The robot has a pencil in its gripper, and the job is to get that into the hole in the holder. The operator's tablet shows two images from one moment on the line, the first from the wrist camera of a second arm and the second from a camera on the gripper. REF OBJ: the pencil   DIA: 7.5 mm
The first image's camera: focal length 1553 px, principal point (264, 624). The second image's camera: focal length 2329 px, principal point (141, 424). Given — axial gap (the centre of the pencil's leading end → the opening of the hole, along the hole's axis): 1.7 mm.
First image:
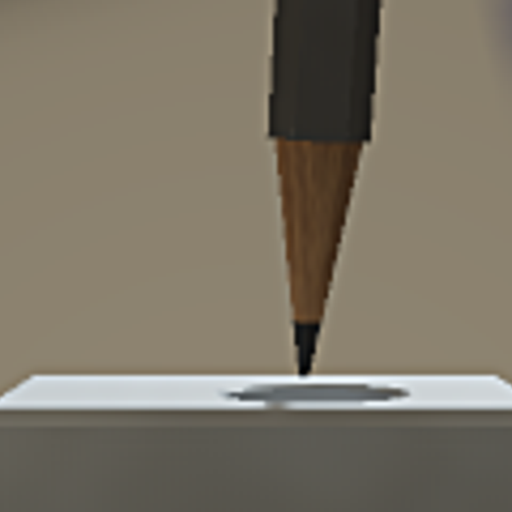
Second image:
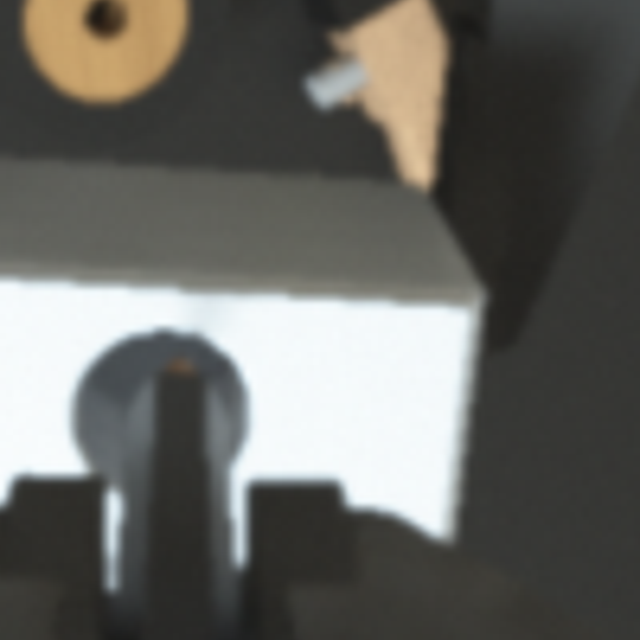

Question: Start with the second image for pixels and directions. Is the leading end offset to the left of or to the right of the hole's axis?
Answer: Right
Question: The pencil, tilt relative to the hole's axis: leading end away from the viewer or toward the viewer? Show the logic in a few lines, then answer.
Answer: Leading end at (178, 360)
50 mm back along its center line: (176, 553)
If it were straight, that would be at (216, 625)
The difference has a component of 74.2 px toward the viewer
At about 15.07 px/mm, that's 74.2 / 15.07 = 4.9 mm
Its back end leans asin(4.9 / 50) = 6° that way, so its leading end points away from the viewer
So: Away
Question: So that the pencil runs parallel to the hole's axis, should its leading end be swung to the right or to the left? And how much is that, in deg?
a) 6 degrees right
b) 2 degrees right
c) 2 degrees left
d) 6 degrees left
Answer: c
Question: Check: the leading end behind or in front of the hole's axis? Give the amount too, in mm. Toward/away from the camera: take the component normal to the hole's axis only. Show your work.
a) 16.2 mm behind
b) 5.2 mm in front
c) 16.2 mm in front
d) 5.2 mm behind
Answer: The second image: leading end at (178, 360), hole at (163, 415)
The first image: leading end at (303, 377), hole at (312, 392)
Let g be the gap along the axis, d the offset away from the second image's camera, and s the offset to the right in the second image
s ≈ 1.8 mm
In the second image it looks -4.3 mm out along the axis: 0.35 g + 0.94 d - 0.01 s = -4.3
In the first image it looks 1.1 mm out along the axis: 0.99 g + 0.1 d - 0.02 s = 1.1
Solving: g = 1.7 mm, d = -5.2 mm
So: b
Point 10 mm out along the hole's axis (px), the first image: (312, 263)
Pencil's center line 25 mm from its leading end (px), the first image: (326, 24)
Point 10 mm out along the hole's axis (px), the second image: (168, 459)
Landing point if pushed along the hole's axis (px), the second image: (177, 353)
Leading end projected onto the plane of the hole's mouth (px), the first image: (303, 399)
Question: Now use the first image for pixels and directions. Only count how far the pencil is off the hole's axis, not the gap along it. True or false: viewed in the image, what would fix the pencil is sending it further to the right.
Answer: True
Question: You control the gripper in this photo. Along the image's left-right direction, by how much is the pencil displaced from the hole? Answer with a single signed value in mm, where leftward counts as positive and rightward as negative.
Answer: +0.6 mm
